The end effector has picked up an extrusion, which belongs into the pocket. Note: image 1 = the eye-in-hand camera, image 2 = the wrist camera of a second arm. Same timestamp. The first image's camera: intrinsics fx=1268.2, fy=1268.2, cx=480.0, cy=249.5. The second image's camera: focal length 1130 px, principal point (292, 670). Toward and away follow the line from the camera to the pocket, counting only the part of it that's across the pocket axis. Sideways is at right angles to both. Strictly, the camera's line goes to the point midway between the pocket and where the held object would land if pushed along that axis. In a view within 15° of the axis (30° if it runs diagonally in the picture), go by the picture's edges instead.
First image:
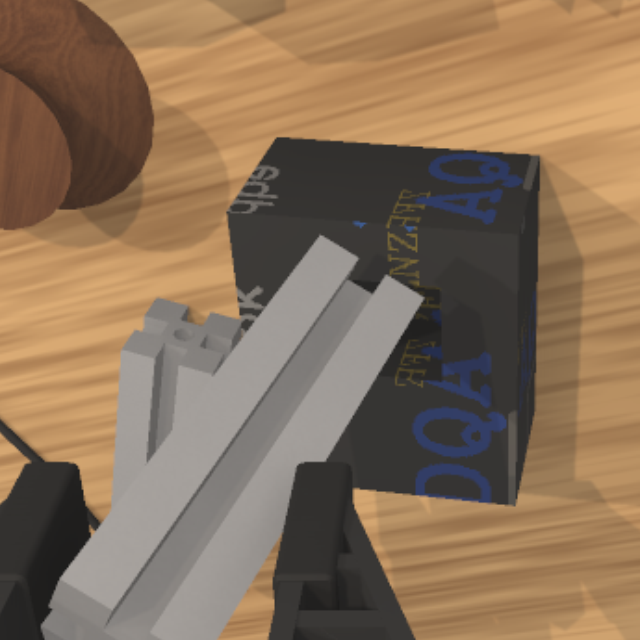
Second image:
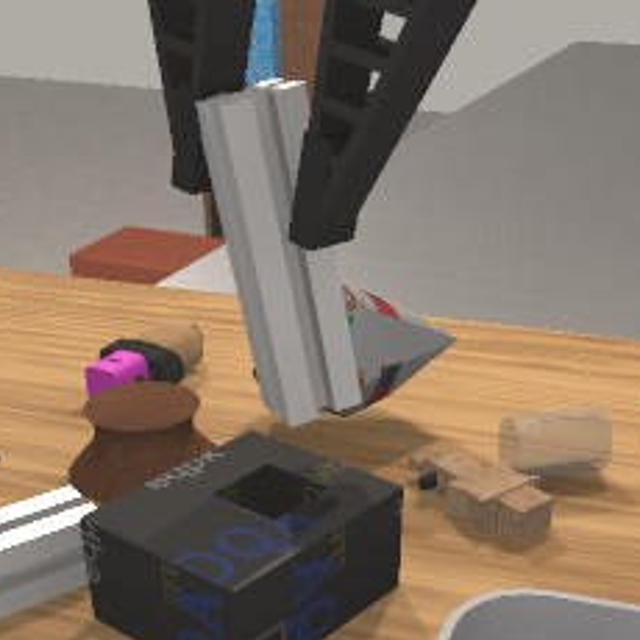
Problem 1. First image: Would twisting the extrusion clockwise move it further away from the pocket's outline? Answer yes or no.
Yes
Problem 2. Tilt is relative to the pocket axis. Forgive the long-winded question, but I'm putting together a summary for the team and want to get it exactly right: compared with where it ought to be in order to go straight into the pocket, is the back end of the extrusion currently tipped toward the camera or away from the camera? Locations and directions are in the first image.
Away
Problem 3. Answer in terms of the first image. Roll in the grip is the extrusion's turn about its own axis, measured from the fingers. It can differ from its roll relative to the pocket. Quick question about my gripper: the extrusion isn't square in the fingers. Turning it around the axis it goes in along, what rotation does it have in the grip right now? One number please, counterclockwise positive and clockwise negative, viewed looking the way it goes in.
-25°
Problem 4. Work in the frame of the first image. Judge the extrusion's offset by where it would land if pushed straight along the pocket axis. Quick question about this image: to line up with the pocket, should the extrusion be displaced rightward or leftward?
It should be displaced rightward.
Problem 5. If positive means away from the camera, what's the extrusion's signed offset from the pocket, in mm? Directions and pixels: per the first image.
-16.2 mm
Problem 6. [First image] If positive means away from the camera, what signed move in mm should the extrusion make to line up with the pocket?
+16.2 mm
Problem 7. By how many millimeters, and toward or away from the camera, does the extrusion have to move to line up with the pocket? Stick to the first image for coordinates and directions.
16.2 mm away from the camera.
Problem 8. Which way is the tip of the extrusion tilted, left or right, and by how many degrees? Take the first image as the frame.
Right, 7 degrees
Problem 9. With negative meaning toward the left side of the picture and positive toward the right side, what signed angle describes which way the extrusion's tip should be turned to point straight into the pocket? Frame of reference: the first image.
-7°
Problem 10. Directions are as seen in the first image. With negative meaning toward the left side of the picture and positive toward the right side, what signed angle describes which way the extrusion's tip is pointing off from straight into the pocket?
+7°
